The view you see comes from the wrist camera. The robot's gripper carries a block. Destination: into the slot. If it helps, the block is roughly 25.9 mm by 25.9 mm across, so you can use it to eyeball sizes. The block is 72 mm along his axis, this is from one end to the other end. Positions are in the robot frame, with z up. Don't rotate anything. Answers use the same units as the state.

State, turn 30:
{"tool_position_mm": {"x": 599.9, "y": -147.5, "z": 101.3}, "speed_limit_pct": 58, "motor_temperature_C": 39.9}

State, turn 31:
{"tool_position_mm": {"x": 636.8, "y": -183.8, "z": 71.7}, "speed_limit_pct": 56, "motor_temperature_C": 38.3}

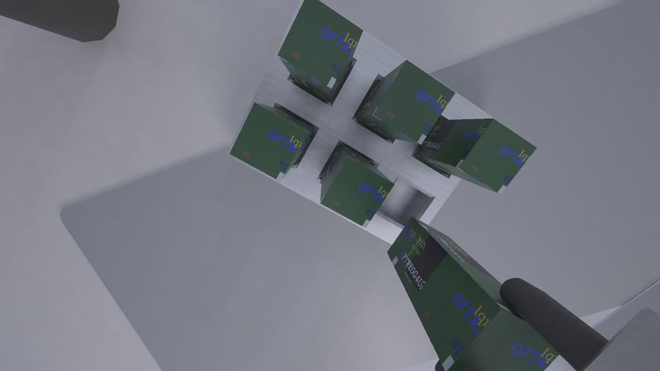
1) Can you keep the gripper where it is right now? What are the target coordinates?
{"x": 636.8, "y": -183.8, "z": 71.7}

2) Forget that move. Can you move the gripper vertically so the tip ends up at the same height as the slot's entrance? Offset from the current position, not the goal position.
{"x": 0.0, "y": 0.0, "z": -36.7}

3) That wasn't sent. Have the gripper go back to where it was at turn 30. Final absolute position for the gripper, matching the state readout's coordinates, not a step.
{"x": 599.9, "y": -147.5, "z": 101.3}
